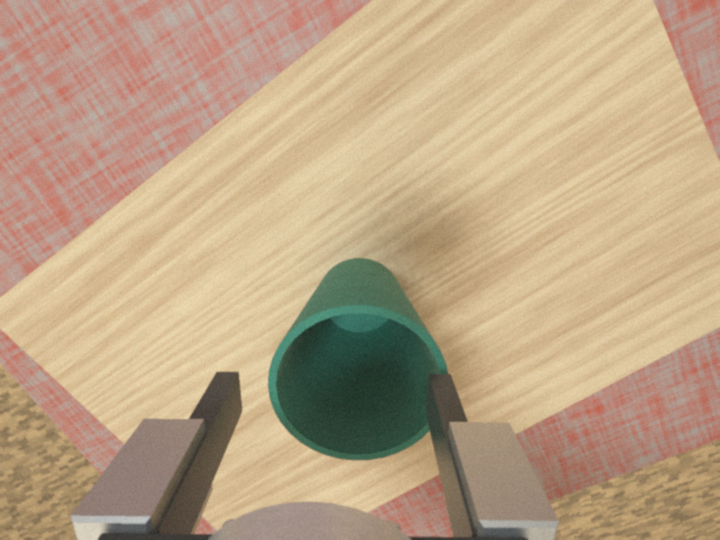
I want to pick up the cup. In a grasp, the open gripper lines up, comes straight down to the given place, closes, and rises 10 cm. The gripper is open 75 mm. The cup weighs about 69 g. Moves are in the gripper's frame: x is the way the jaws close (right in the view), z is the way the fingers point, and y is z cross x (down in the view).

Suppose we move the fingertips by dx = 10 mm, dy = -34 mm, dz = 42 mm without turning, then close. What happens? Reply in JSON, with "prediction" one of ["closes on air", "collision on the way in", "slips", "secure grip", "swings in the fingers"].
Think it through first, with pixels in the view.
Open fingertips: (281, 275) and (439, 277)
Their height above the table: 64 mm
Way in: clear.
The fingers overlap it by 36 mm from their tips.
They meet a corner or a slope.
That's too steep for friction to hold.
Answer: {"prediction": "slips"}

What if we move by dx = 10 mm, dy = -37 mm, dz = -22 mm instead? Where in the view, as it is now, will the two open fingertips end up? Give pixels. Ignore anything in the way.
(245, 332) and (474, 334)

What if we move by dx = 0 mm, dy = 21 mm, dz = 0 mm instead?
(245, 431) and (423, 433)
